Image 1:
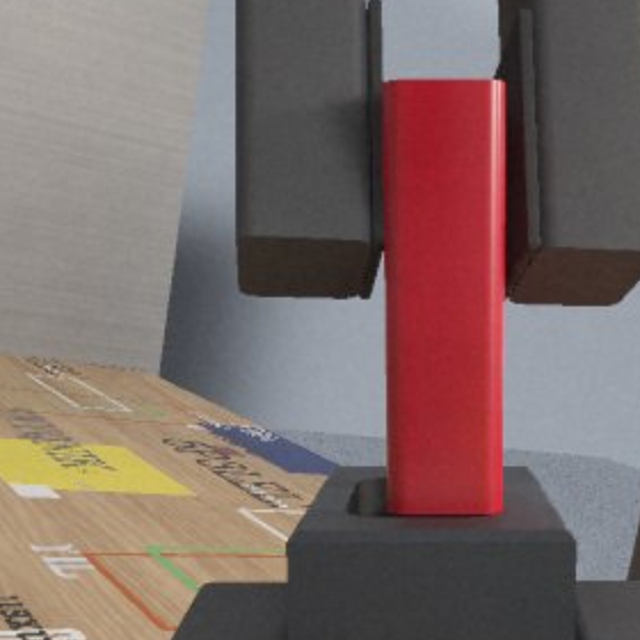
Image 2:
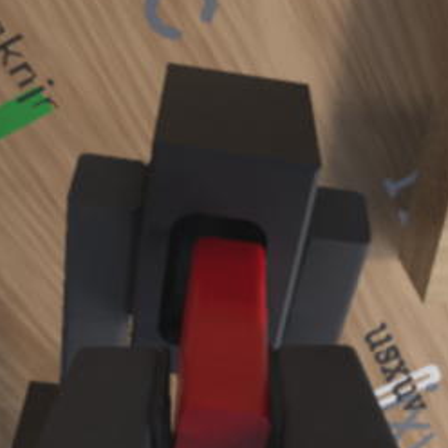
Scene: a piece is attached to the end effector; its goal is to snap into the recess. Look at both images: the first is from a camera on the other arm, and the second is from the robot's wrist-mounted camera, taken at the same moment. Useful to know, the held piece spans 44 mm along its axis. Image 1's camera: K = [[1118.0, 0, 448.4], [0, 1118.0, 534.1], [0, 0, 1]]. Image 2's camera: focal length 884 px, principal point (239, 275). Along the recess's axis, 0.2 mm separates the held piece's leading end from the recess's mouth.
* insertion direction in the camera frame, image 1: [0.00, 0.98, 0.19]
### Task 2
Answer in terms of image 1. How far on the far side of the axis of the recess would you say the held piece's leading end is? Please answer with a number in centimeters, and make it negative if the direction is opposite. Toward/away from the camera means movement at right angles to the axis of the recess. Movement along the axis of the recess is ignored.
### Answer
-0.19
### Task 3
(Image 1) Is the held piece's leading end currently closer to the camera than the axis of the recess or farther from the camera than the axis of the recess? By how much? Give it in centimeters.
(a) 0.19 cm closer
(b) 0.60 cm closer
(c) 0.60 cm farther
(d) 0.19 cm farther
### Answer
a
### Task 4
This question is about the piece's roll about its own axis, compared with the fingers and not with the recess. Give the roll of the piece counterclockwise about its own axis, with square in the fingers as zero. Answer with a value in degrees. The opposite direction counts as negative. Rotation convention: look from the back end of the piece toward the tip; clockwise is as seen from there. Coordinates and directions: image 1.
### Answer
-8
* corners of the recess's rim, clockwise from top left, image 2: (172, 209), (272, 223), (244, 355), (154, 343)
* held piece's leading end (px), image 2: (221, 297)
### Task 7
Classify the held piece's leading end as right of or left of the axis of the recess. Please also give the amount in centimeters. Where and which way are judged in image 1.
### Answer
right, 0.22 cm
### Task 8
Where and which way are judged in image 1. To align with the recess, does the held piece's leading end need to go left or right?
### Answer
left
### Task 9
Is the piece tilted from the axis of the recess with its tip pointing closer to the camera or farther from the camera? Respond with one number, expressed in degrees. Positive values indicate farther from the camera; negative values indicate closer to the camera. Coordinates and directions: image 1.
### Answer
0
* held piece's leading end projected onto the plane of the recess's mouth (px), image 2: (221, 296)
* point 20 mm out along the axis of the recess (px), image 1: (424, 323)
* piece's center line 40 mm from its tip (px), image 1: (443, 137)
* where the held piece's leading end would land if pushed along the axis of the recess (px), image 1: (443, 497)
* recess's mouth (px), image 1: (424, 495)
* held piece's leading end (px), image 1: (443, 496)
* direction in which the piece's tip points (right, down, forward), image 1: [0.00, 0.98, 0.19]
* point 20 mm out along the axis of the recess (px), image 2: (207, 356)
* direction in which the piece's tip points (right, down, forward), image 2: [0.00, -0.56, 0.83]
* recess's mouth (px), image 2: (210, 286)
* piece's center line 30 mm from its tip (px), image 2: (217, 408)
